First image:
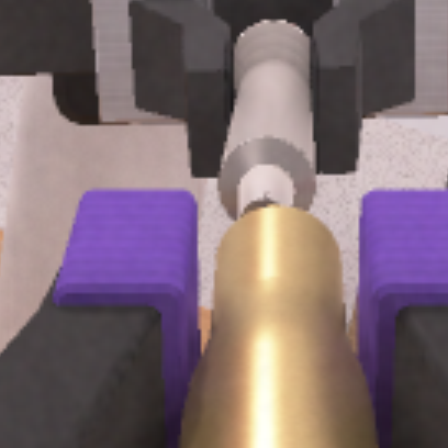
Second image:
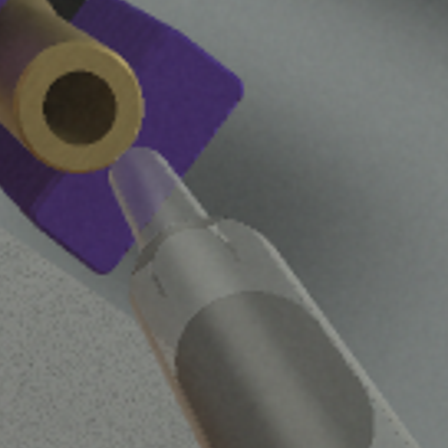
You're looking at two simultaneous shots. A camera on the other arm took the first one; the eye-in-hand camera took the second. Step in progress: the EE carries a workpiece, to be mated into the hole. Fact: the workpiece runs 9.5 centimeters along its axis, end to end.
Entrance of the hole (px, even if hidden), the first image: (278,262)
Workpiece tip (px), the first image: (263,222)
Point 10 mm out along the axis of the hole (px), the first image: (278,219)
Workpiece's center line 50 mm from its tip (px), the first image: (271,131)
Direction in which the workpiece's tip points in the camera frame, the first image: [-0.01, 0.28, -0.96]
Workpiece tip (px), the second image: (139,175)
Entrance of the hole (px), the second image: (79,108)
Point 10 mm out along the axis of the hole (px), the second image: (124,143)
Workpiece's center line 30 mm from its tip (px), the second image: (278,405)
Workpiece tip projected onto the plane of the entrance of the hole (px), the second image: (84,130)
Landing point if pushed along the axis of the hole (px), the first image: (262,275)
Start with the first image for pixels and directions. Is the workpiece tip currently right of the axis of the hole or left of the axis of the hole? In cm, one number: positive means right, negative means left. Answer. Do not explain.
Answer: -0.14
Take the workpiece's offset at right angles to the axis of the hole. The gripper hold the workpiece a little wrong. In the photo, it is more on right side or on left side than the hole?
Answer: Left side
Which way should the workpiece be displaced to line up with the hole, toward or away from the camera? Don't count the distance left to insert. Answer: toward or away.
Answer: toward
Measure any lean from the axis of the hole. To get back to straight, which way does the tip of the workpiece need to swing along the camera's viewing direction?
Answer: Away from the camera
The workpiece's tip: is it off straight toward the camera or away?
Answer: Toward, by 10°.
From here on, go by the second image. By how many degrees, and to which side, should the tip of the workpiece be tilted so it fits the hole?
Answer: 7° to the left
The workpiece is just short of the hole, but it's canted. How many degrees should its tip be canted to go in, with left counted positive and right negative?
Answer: +7°
